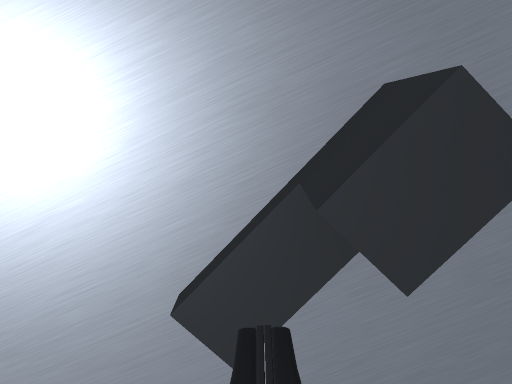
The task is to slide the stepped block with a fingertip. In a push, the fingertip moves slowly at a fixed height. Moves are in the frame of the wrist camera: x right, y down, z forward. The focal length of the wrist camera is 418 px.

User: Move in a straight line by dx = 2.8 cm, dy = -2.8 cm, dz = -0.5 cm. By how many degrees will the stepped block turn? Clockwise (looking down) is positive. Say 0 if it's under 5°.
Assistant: 0

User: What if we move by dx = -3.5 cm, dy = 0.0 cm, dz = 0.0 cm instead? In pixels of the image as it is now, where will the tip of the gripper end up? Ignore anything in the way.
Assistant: (130, 338)

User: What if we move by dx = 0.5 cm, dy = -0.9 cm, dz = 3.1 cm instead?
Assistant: (277, 278)

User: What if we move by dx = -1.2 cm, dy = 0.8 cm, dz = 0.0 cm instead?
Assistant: (219, 367)

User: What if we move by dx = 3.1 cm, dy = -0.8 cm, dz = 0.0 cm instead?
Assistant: (380, 307)

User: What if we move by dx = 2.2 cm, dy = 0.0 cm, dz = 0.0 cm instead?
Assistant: (346, 338)
